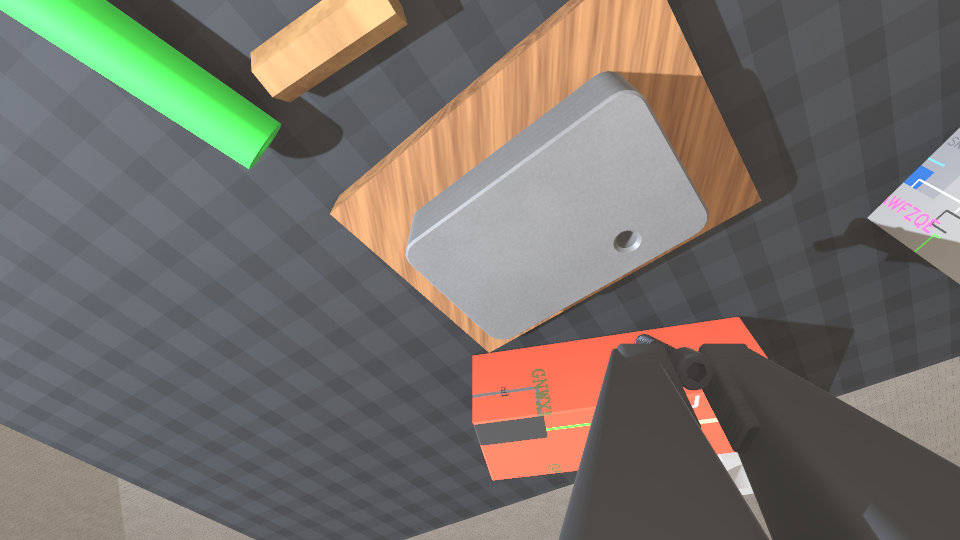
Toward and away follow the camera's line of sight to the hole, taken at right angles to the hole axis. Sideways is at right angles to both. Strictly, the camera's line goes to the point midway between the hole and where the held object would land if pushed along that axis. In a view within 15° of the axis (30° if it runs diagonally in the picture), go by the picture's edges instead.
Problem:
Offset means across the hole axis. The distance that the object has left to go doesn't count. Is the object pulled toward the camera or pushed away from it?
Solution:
pushed

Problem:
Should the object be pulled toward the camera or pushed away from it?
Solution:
pulled

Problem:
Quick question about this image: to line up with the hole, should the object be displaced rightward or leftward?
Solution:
It should be displaced rightward.

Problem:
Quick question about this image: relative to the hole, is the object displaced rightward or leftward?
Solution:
It's displaced leftward.

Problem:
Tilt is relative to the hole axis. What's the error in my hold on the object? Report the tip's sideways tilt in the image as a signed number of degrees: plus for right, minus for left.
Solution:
-19.1°

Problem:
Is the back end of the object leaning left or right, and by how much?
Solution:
Right, 19.1°

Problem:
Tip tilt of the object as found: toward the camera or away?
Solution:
As found, the tip is tilted 25.9° away from the camera.

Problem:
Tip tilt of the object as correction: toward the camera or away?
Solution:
As correction, the tip should be tilted 25.9° toward the camera.
